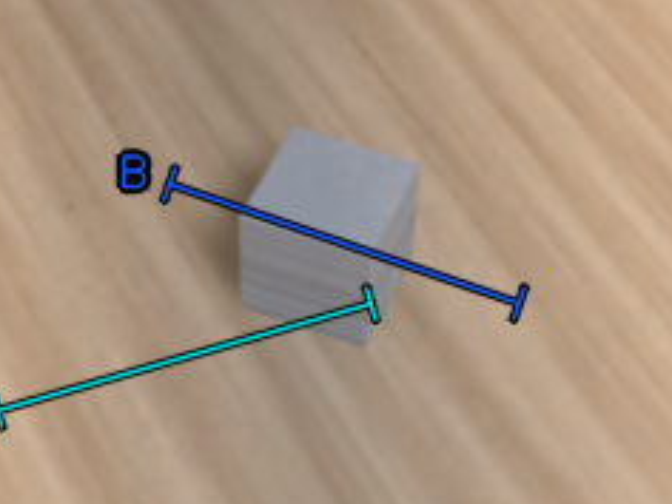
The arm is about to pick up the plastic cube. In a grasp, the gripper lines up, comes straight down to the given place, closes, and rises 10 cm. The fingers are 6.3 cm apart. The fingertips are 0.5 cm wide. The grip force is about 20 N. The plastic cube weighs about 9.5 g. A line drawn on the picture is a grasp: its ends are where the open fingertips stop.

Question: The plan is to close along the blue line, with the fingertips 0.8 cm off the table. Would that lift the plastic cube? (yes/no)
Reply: yes
